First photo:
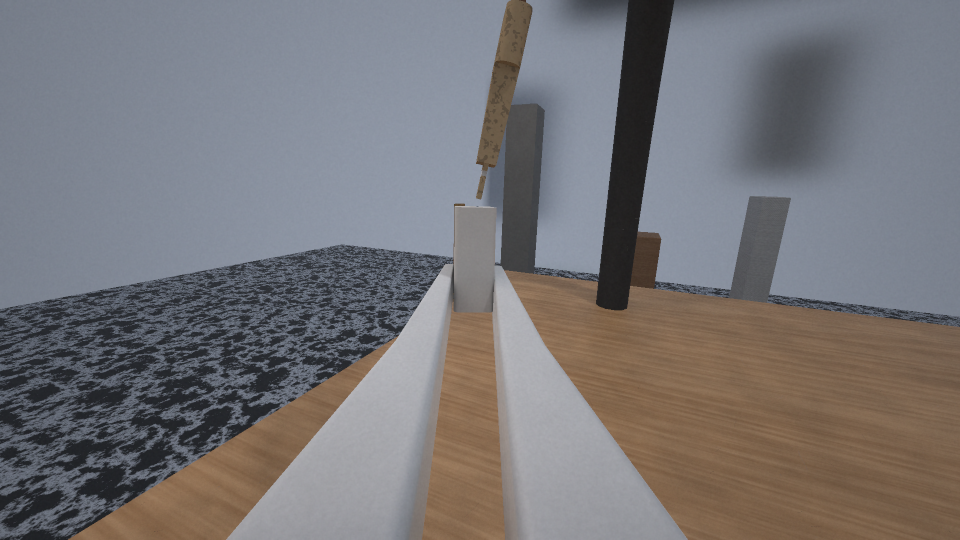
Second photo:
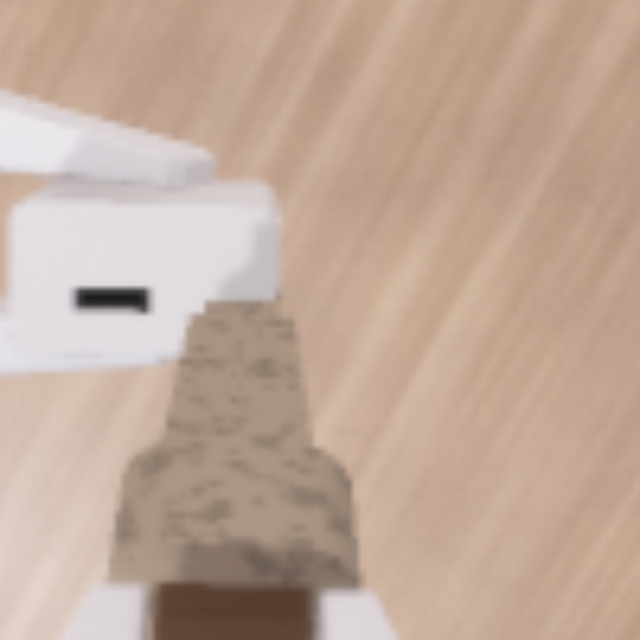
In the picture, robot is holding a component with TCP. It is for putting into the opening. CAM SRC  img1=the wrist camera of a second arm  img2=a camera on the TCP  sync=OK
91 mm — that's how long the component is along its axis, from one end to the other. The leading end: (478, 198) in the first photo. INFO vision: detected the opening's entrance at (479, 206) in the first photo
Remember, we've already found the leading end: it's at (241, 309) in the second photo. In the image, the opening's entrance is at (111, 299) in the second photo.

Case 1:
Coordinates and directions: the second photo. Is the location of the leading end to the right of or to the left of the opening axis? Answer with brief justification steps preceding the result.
Leading end at (241, 309), opening at (111, 299)
Gap along the axis ≈ 2.8 mm
Pushed straight in, it lands at (242, 306)
Its miss has a component of 130.3 px right
Scale that way ≈ 11.0 px/mm
Offset = 130.3 / 11.0 = 11.8 mm
Answer: Right
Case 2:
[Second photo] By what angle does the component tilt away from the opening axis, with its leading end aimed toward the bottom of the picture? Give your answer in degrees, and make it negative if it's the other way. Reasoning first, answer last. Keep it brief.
Leading end at (241, 309)
50 mm back along its center line: (235, 525)
If it were straight, that would be at (236, 393)
The difference has a component of 134.4 px toward the bottom of the picture
At about 14.26 px/mm, that's 134.4 / 14.26 = 9.4 mm
Its rear end leans asin(9.4 / 50) = 11° that way, so its leading end points toward the top of the picture
Answer: -11
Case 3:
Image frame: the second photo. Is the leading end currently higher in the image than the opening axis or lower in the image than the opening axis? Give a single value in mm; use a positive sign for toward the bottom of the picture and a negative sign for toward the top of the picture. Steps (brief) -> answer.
Leading end at (241, 309), opening at (111, 299)
Gap along the axis ≈ 2.8 mm
Pushed straight in, it lands at (242, 306)
Its miss has a component of 6.1 px toward the bottom of the picture
Scale that way ≈ 11.1 px/mm
Offset = 6.1 / 11.1 = 0.5 mm
Answer: 0.5
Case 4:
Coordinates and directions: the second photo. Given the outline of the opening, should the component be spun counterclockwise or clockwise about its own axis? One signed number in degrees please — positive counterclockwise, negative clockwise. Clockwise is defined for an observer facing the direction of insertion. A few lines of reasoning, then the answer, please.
Across its leading end, its midline runs from (205, 308) to (278, 310)
Matched to the opening, that would run from (205, 308) to (278, 310)
So it's rolled about 0°
Answer: 0
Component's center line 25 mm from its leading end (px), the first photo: (493, 130)
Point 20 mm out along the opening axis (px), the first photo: (481, 146)
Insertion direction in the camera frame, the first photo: [-0.02, 0.98, 0.19]
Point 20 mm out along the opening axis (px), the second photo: (96, 326)
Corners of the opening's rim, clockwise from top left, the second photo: (73, 287), (149, 289), (149, 312), (73, 310)
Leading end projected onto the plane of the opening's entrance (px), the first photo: (478, 206)
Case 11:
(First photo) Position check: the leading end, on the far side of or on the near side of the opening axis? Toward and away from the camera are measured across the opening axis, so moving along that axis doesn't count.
Far side
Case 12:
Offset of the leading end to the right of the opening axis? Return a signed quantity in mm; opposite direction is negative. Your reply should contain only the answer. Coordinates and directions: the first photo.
-0.5
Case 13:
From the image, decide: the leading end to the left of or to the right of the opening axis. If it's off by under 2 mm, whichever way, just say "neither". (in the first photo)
neither
